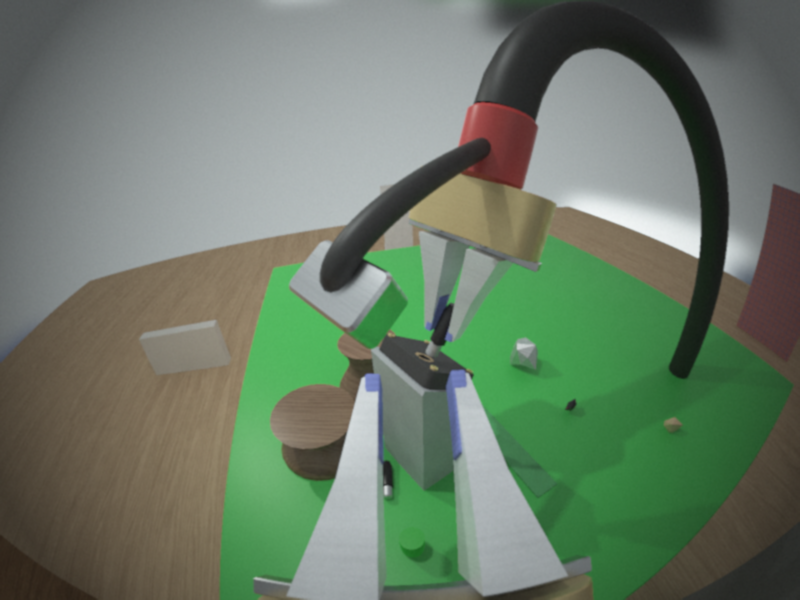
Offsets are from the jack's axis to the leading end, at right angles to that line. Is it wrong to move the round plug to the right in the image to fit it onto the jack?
Yes
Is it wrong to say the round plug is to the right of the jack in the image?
No
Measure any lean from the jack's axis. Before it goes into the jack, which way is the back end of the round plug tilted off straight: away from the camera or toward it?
The back end is tilted 12° toward the camera.
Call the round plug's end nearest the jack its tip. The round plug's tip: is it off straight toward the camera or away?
Away, by 12°.
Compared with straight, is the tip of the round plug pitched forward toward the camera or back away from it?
The tip is pitched back away from the camera.
